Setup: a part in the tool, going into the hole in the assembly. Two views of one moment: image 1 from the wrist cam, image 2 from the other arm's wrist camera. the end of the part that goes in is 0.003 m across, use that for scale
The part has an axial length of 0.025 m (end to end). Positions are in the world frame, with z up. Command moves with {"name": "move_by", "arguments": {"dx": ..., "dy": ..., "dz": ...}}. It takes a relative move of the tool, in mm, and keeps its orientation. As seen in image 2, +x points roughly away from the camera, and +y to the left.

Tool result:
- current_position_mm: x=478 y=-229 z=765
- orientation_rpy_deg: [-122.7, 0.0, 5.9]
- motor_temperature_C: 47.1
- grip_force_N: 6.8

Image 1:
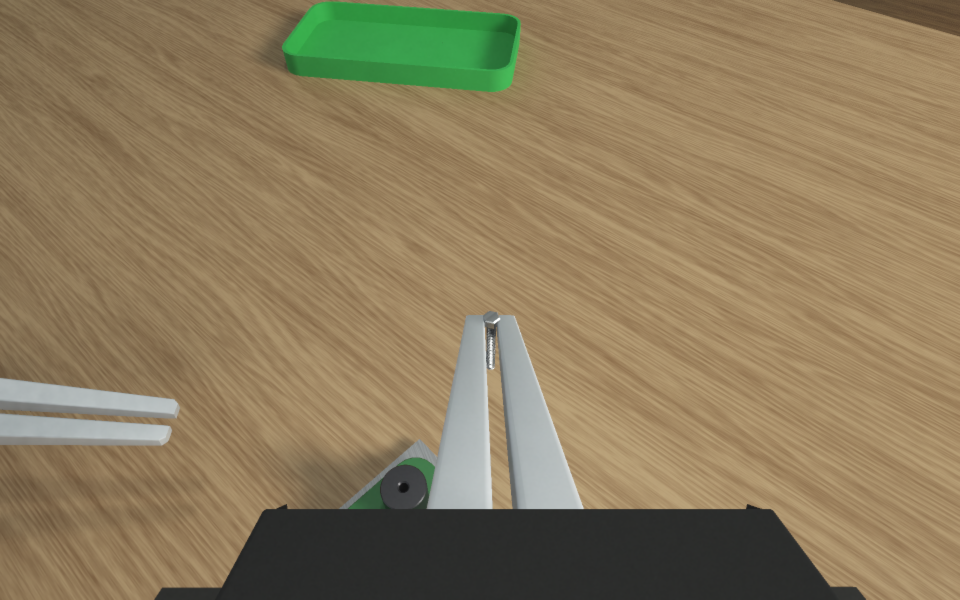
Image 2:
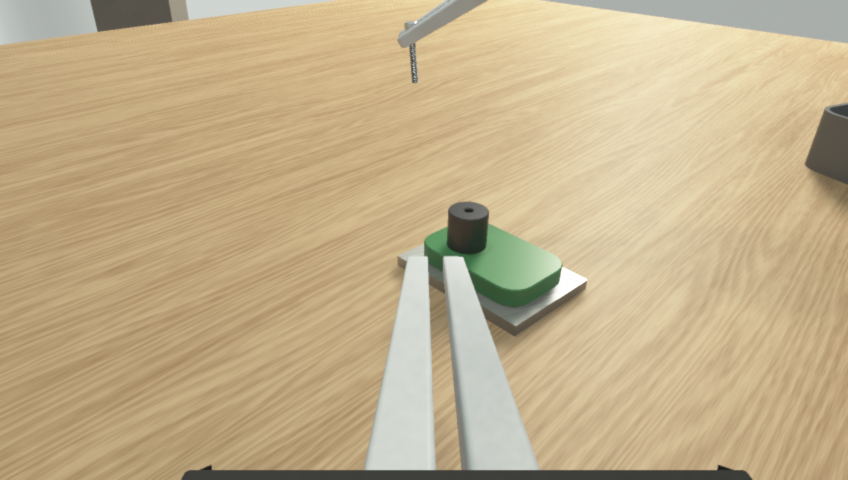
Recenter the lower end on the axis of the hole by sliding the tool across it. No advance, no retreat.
{"name": "move_by", "arguments": {"dx": -29, "dy": -27, "dz": 0}}
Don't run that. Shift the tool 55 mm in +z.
{"name": "move_by", "arguments": {"dx": 0, "dy": 0, "dz": 55}}
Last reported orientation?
[-122.7, 0.0, 5.9]
